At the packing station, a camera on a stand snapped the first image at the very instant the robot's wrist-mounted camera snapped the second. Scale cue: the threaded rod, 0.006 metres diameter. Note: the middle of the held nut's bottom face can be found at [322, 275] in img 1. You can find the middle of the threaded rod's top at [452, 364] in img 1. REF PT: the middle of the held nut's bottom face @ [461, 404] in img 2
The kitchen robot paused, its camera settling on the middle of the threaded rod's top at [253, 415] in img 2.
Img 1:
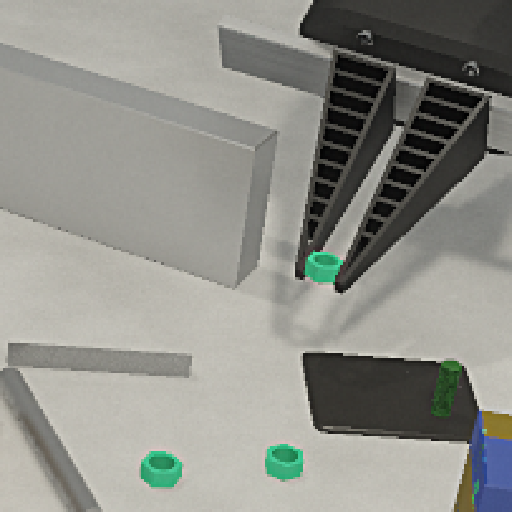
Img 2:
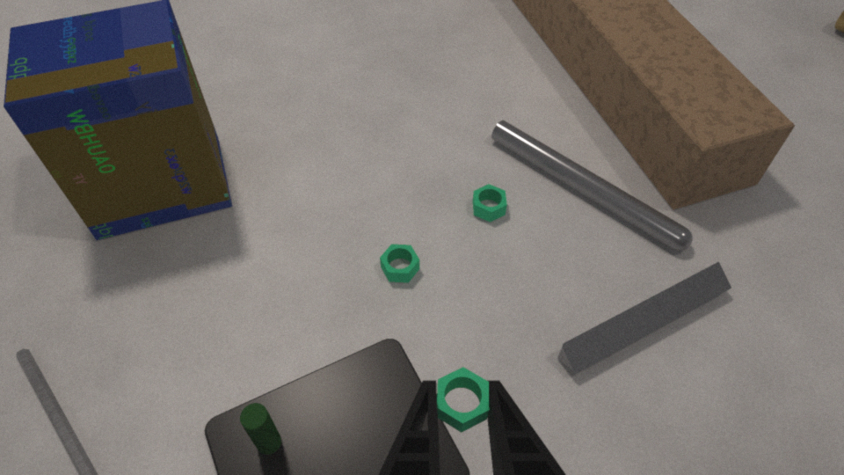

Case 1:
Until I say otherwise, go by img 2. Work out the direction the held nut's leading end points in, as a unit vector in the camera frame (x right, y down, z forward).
[0.00, 0.60, 0.80]

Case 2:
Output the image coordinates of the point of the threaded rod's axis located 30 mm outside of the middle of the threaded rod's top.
[216, 351]

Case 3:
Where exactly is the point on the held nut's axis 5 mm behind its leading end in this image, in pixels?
[463, 394]

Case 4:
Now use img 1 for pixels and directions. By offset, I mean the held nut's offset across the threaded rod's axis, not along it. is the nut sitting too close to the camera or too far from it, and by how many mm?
too far from the camera, 12.6 mm

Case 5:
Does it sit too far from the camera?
Yes.

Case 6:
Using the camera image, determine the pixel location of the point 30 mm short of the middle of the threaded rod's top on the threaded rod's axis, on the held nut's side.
[474, 271]

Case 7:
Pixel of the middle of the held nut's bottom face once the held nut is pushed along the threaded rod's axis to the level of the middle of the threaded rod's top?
[315, 314]

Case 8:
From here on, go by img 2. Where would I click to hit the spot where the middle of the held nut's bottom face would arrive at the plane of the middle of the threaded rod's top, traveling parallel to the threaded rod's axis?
[458, 428]

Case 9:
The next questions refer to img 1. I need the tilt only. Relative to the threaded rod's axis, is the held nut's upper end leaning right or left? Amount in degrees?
0°

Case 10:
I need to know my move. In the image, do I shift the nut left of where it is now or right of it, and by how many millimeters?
Right of it, 41.6 mm

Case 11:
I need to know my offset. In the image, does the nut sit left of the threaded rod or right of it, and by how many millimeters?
Left of it, 41.6 mm

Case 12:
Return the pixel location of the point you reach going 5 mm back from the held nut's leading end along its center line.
[325, 260]
